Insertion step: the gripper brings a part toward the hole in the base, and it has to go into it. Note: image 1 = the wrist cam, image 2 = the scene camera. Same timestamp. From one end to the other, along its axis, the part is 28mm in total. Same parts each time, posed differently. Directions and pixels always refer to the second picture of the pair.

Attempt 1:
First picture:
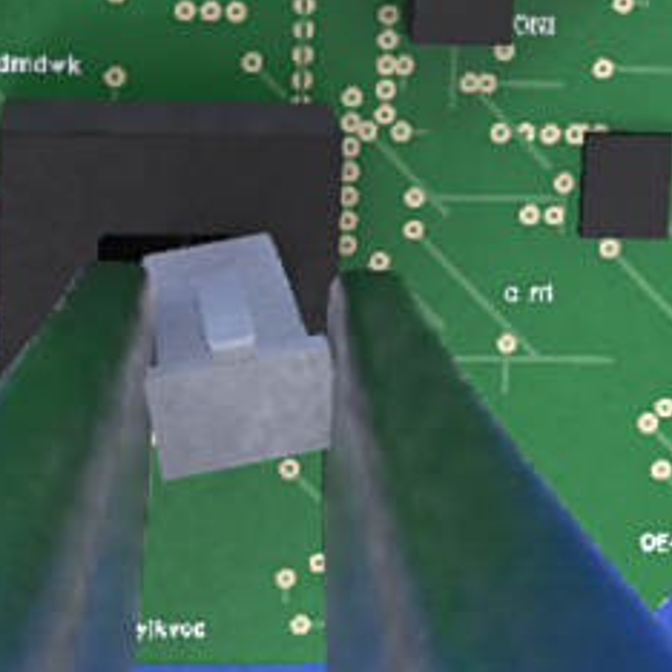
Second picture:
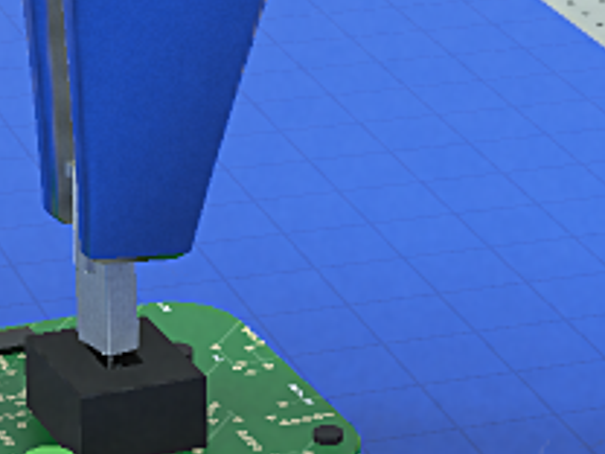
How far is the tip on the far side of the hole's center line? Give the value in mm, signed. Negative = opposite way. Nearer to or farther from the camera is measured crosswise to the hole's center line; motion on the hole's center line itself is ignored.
3

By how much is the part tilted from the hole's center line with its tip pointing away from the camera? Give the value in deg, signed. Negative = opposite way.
-1
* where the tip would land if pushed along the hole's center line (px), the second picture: (108, 346)

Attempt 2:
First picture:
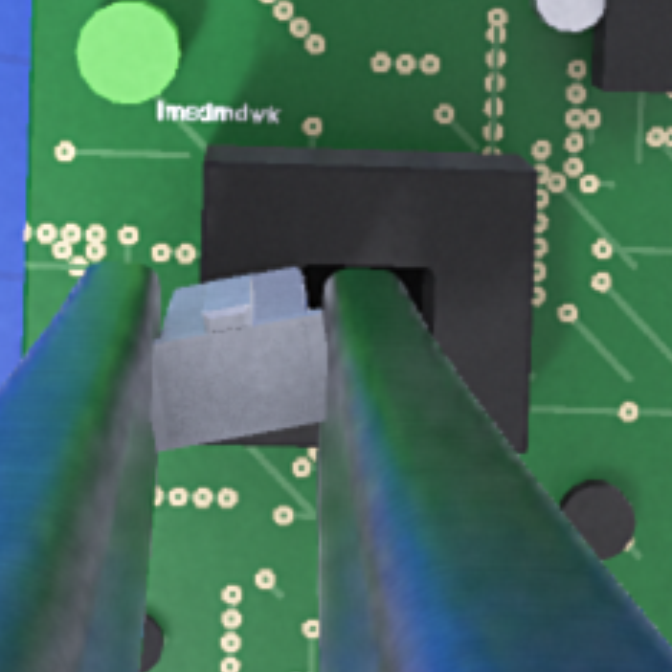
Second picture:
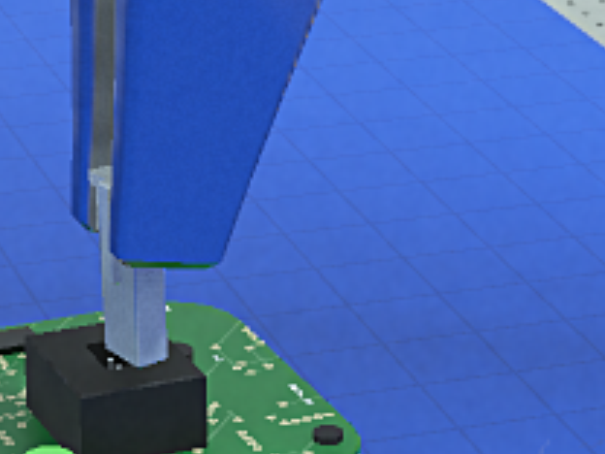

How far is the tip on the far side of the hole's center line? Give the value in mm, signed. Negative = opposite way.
-8

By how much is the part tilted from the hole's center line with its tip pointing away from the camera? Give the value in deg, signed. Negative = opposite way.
1
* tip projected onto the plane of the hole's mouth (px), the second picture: (137, 376)

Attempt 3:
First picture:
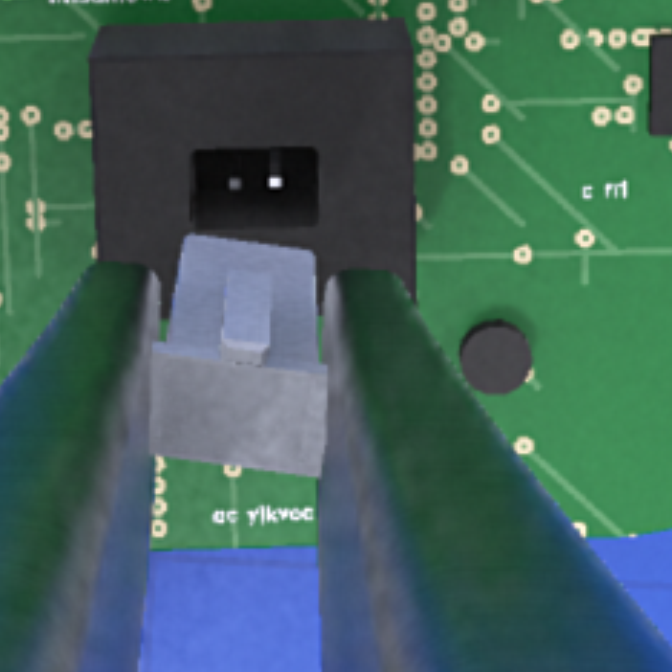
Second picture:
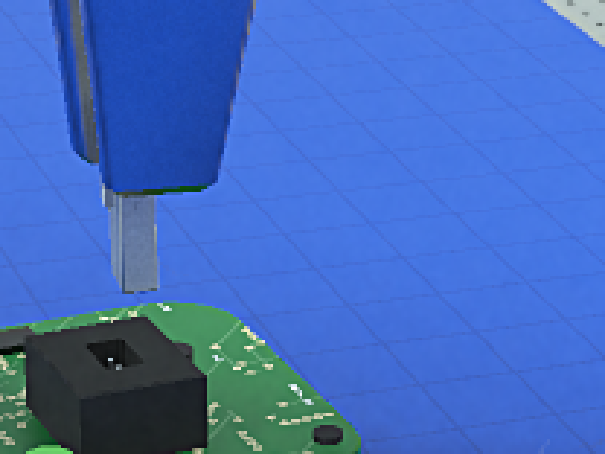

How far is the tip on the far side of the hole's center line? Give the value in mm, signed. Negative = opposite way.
1

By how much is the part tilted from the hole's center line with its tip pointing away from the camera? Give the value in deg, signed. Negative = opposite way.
1
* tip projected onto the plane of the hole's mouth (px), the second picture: (136, 352)

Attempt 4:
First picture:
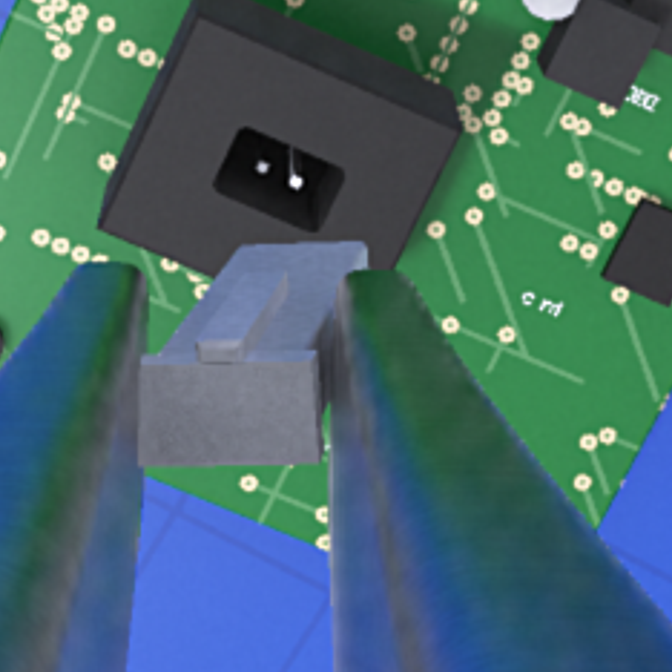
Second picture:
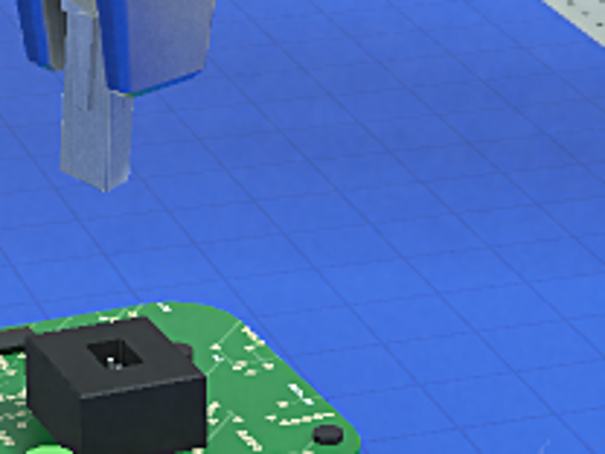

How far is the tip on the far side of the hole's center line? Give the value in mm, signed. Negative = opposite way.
0

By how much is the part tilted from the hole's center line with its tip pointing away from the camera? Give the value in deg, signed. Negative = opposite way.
10
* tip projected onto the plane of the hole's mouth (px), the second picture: (97, 354)
